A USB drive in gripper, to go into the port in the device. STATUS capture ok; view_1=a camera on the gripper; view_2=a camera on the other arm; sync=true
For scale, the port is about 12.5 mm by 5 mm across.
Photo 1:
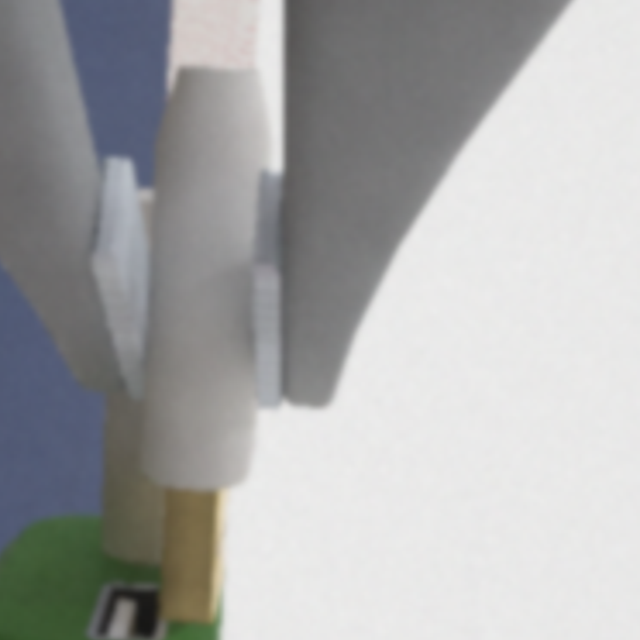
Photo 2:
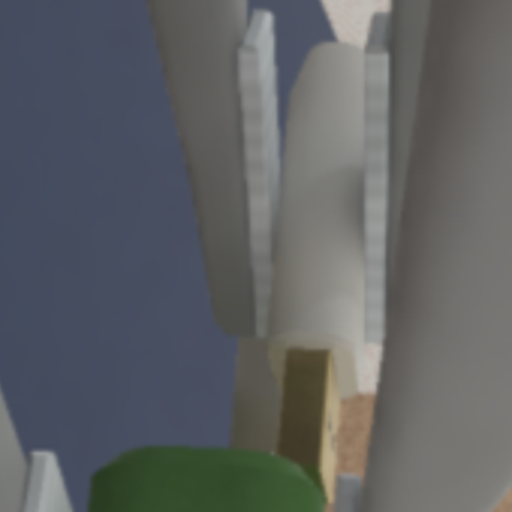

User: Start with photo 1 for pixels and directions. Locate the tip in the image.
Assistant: (192,599)
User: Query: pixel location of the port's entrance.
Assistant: (132,612)
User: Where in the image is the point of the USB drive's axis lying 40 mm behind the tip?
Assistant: (216,134)
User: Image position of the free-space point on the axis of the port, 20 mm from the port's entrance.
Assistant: (139,380)
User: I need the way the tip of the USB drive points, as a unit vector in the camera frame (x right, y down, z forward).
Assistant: [-0.05, 0.98, 0.17]
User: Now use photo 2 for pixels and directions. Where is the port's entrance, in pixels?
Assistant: (251,474)
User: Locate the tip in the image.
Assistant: (304,486)
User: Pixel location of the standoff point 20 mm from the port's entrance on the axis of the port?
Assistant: (267,283)
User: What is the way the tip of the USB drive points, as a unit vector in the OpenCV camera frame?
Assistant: [-0.09, 0.97, -0.23]
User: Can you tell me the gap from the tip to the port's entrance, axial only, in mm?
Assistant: 0.2 mm
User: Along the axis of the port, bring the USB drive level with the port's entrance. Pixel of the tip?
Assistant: (304,488)
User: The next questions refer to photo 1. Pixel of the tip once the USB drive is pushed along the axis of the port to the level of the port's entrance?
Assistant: (192,601)
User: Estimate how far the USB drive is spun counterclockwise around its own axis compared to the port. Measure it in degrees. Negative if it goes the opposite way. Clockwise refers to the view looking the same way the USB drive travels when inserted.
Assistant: -2
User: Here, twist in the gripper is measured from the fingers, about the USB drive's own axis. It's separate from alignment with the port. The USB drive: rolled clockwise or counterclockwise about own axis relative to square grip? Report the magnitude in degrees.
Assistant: 0 degrees
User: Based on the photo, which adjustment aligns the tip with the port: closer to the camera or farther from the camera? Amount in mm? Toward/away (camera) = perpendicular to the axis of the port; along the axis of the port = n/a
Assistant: Closer, 3.1 mm
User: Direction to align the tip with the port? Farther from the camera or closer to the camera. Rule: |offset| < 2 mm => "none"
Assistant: Closer
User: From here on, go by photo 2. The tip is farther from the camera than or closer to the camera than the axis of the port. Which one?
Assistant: Farther
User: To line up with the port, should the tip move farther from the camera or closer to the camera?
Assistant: Closer
